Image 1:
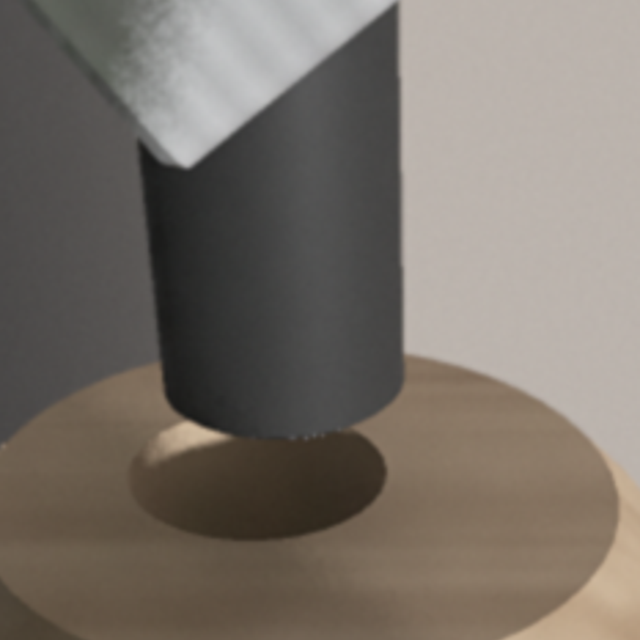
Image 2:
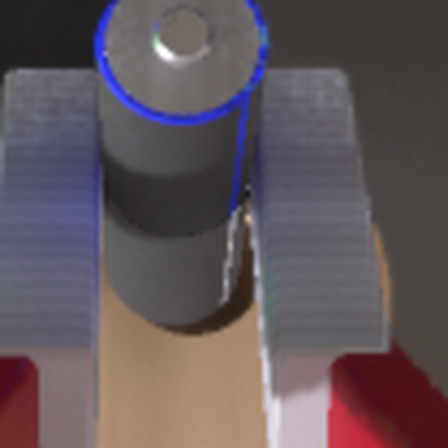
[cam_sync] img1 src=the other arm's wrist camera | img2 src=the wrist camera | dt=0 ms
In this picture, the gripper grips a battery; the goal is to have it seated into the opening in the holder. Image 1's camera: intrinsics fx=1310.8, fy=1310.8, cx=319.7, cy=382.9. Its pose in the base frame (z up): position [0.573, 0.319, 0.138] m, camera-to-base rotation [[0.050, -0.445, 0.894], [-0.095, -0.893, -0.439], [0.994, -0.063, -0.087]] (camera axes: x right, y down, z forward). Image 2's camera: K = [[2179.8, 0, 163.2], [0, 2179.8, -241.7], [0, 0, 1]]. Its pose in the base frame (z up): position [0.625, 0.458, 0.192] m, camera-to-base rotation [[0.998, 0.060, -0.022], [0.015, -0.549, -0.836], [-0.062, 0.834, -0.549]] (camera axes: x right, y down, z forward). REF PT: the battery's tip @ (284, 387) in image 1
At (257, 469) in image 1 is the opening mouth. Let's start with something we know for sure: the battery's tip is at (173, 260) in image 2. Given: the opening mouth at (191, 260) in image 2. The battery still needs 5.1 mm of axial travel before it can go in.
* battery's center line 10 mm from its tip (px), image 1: (271, 165)
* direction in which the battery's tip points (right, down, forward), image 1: [0.04, 0.89, 0.45]
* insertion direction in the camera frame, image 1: [0.00, 0.90, 0.45]
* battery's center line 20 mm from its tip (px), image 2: (176, 174)
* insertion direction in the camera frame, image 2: [-0.01, 0.47, 0.88]
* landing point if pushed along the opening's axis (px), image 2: (172, 277)
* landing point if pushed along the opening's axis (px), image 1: (286, 486)
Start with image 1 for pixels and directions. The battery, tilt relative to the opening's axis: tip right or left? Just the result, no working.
right
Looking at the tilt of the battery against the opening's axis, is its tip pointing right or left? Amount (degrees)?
right, 2°
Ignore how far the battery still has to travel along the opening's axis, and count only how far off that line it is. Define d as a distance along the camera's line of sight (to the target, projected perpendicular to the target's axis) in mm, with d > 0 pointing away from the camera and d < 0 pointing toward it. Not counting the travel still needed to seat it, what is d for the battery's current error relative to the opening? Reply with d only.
-2
